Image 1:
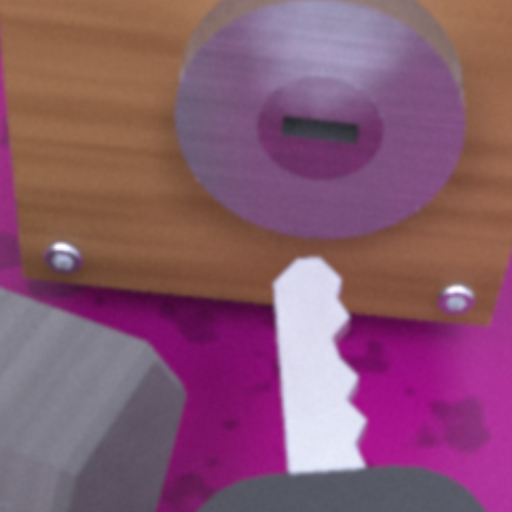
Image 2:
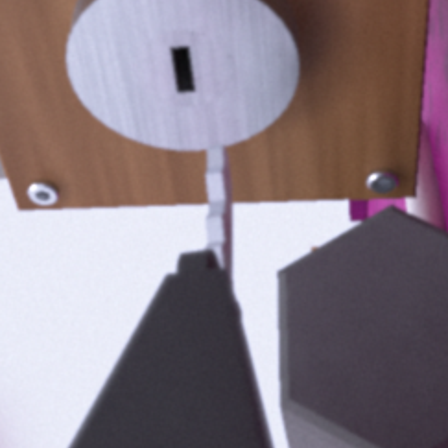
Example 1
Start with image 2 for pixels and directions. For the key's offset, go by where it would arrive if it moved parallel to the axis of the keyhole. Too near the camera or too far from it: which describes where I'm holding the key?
Too near the camera.

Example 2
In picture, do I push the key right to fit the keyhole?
No

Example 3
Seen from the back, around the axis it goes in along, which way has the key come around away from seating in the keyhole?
Counterclockwise

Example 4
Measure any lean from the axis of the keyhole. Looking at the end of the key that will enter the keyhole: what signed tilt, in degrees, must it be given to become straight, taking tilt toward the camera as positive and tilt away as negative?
7°
